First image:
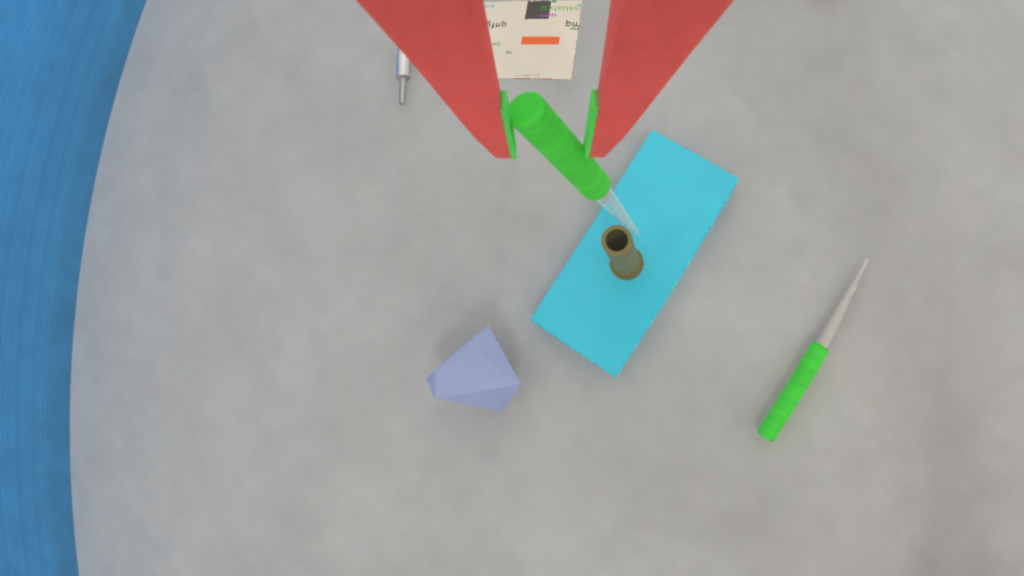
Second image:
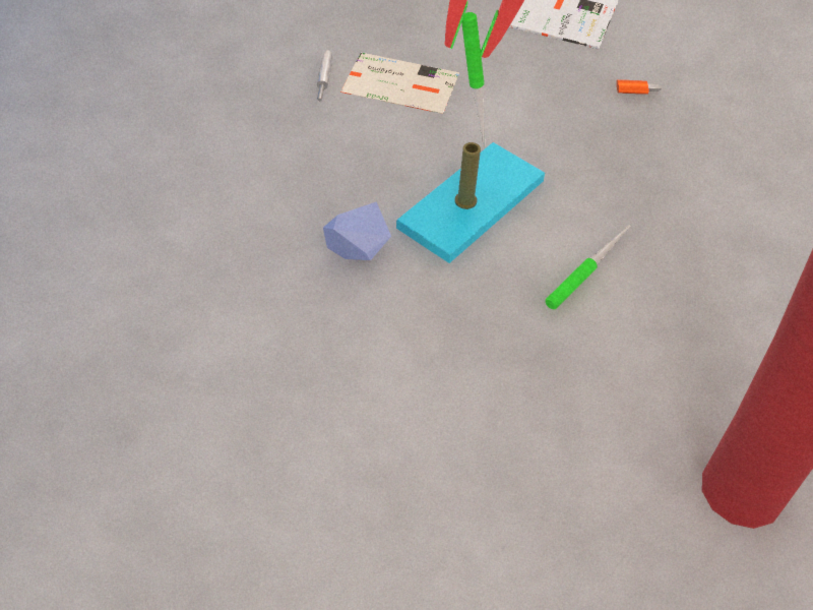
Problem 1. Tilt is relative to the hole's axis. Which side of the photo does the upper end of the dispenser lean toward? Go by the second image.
The left.
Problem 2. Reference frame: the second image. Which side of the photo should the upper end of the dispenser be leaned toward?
The right.
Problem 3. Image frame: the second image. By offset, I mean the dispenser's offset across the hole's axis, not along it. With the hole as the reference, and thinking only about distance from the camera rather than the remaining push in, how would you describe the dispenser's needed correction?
Closer to the camera
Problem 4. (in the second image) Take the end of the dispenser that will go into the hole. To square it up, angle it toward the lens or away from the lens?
Away from the lens
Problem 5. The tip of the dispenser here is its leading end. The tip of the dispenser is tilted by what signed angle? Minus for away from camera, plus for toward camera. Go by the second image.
+5°
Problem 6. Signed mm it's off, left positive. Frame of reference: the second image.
-8 mm
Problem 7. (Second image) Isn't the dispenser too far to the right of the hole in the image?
Yes
